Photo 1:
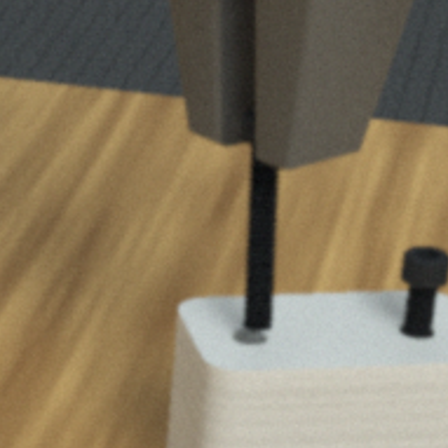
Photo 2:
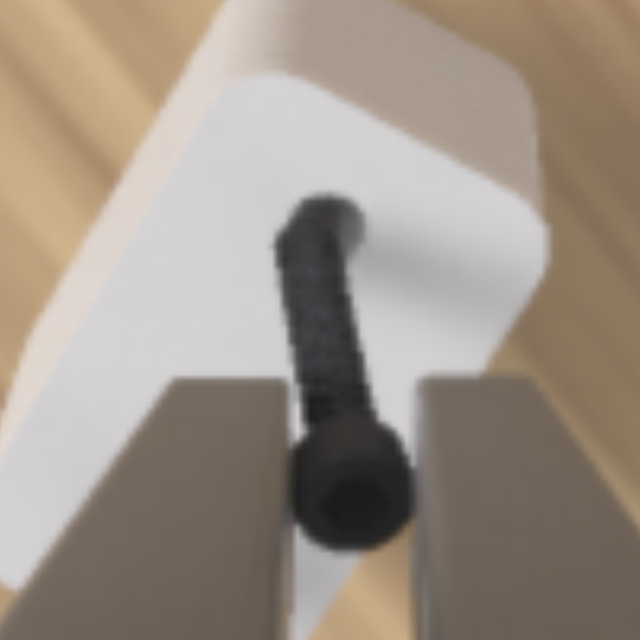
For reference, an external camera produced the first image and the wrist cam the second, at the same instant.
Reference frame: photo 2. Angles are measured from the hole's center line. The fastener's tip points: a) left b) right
a

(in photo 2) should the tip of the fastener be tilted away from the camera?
yes

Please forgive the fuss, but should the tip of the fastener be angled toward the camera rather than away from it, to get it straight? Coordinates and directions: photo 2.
No

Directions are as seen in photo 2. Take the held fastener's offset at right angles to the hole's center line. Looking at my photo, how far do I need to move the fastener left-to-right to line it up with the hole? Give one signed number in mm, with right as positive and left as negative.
+1 mm

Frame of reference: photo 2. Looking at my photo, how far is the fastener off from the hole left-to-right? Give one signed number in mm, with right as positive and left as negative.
-1 mm

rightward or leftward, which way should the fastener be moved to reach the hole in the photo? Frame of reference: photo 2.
rightward
